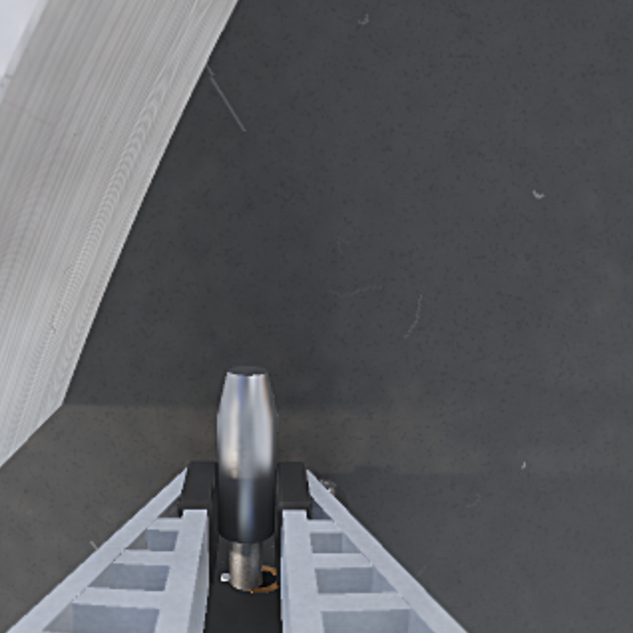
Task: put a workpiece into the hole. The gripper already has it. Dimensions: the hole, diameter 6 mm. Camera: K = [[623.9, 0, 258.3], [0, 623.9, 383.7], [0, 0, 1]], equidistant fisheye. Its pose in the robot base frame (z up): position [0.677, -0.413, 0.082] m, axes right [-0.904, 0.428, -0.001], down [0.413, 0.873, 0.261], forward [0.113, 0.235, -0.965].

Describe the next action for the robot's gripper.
Shift the workpiece 2 mm right and 2 mm farther from the camera. Then slide it straight in.

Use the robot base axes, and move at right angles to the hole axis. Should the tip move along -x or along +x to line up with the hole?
-x

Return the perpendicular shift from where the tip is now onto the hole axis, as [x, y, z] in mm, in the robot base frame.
[-2.1, 1.0, -2.3]

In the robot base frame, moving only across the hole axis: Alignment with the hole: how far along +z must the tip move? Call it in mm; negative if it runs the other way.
-2

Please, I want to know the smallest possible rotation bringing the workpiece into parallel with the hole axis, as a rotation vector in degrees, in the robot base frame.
[0, 0, 0]

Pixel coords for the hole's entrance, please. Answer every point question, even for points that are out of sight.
(259, 578)

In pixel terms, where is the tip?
(246, 585)

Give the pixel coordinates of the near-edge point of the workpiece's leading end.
(245, 591)

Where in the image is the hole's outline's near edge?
(259, 588)

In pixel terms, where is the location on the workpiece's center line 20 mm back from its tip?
(246, 480)

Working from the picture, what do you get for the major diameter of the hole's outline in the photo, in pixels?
34

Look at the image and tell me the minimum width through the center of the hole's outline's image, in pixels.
18

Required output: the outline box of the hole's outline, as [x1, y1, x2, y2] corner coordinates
[242, 569, 276, 587]

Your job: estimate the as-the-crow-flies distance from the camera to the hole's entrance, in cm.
11.1 cm

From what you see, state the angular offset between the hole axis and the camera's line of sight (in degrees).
57

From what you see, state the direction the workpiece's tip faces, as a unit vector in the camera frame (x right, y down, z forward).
[-0.01, 0.97, 0.26]

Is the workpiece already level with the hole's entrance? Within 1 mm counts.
Yes

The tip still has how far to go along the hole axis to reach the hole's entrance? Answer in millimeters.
0 mm

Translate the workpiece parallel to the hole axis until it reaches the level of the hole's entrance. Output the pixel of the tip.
(246, 585)
